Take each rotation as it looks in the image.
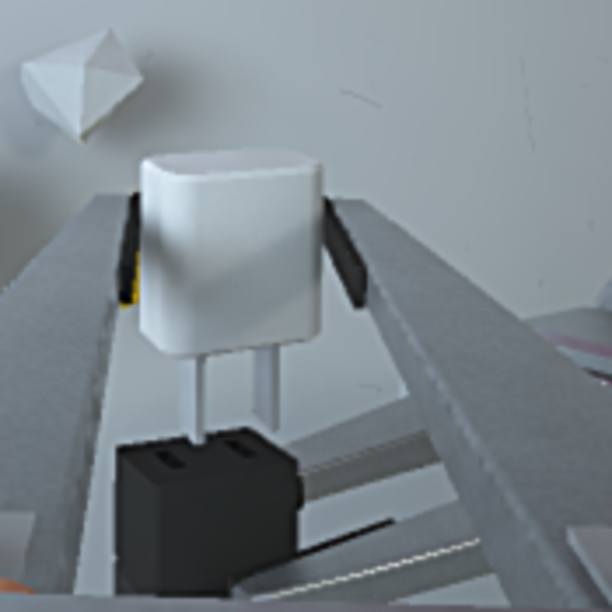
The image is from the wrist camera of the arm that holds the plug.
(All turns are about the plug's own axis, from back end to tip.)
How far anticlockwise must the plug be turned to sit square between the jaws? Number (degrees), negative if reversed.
-22
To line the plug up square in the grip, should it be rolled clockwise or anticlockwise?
Clockwise
